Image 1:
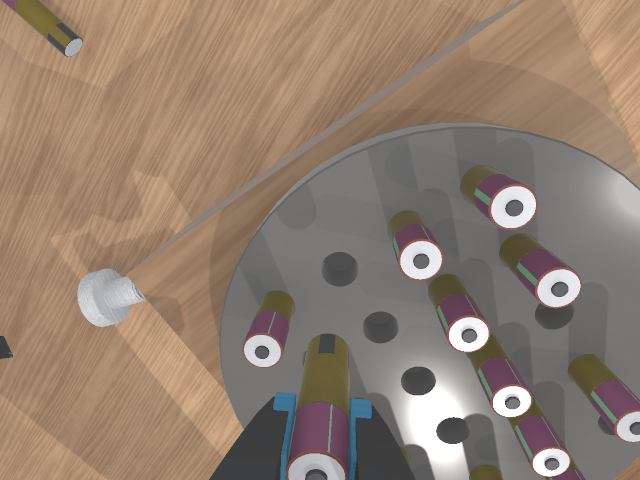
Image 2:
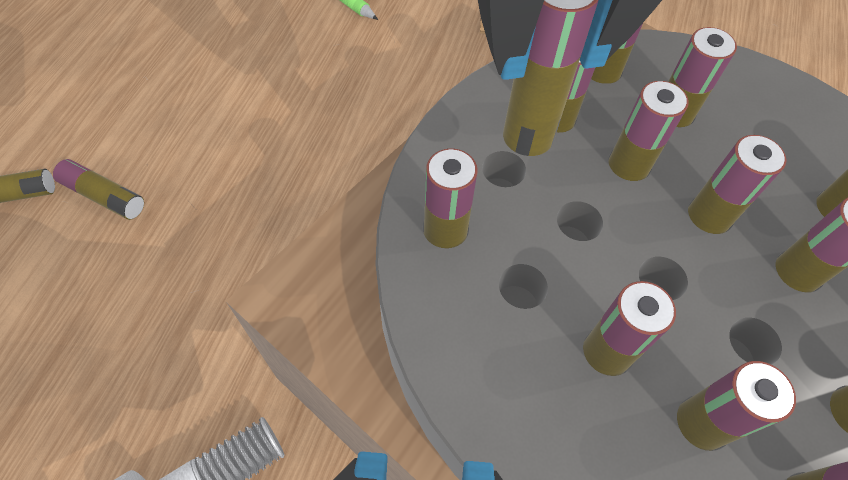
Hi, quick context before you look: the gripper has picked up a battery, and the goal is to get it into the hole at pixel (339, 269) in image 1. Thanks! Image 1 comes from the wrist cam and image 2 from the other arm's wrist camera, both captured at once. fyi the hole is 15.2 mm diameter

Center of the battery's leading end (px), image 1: [328, 351]
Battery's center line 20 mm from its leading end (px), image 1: [324, 390]
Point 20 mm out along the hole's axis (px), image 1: [338, 290]
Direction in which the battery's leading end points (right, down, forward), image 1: [0.07, -0.32, 0.95]
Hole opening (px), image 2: [504, 168]
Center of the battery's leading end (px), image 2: [528, 136]
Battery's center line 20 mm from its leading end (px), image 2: [541, 86]
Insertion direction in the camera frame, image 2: [-0.02, 0.49, 0.87]
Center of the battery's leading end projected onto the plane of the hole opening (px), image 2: [509, 205]
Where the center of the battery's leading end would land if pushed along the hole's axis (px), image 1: [332, 301]

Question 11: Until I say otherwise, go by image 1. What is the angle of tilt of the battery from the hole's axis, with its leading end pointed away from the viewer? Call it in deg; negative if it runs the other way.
0

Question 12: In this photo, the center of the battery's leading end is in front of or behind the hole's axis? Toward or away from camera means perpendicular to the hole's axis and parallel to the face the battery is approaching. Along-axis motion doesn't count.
Behind

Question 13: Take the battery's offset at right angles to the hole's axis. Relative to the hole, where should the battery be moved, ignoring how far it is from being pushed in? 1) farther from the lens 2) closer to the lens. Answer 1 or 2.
2

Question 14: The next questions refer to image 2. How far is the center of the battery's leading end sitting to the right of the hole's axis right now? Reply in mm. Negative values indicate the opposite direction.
5

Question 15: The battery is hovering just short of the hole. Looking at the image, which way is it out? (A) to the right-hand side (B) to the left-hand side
A
